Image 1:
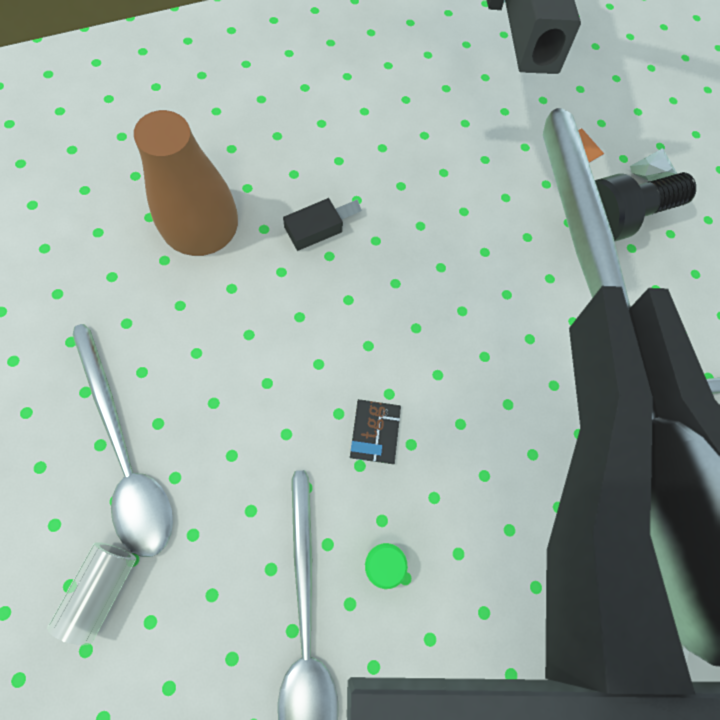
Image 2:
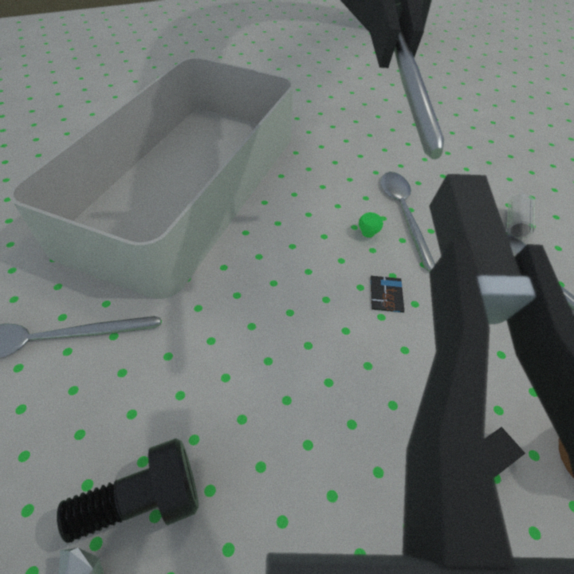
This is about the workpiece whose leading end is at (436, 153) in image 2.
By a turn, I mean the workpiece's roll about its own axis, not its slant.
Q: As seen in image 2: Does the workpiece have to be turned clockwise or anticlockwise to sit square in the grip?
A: Clockwise
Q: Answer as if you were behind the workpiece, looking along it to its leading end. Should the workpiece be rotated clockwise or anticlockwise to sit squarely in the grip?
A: Anticlockwise
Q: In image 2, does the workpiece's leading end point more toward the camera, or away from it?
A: Toward
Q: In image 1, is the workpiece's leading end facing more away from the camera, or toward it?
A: Away
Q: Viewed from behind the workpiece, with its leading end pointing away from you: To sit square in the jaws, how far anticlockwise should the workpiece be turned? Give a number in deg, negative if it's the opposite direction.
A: +11.1
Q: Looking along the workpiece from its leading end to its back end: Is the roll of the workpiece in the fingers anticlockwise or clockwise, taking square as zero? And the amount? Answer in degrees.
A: 11.1° anticlockwise
